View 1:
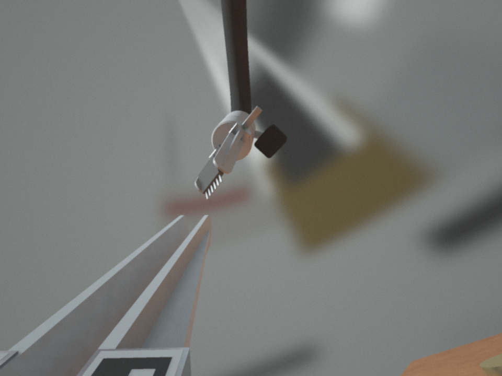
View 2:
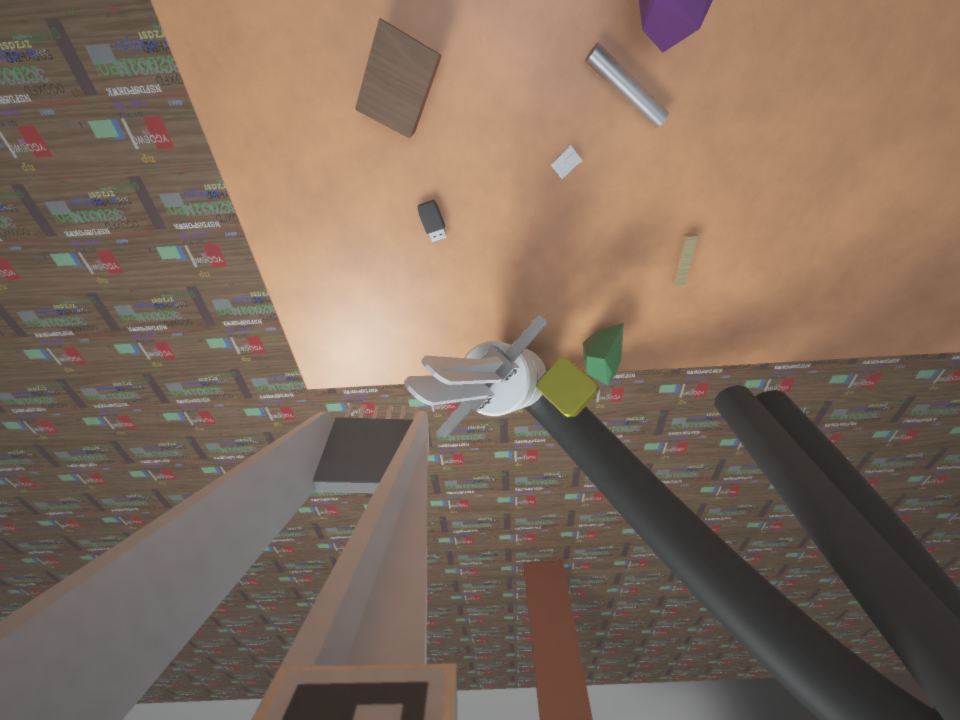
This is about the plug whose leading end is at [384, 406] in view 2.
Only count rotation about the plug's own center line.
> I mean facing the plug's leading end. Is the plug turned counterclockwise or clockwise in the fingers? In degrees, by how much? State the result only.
3° counterclockwise
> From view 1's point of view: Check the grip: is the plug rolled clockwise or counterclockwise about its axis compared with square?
counterclockwise
